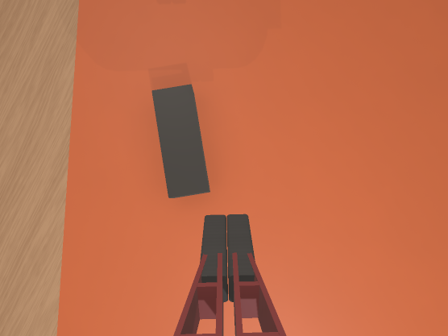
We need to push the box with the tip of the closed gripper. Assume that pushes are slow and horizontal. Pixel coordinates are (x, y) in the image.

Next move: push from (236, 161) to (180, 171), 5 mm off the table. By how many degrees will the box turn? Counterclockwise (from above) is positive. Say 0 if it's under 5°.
-34
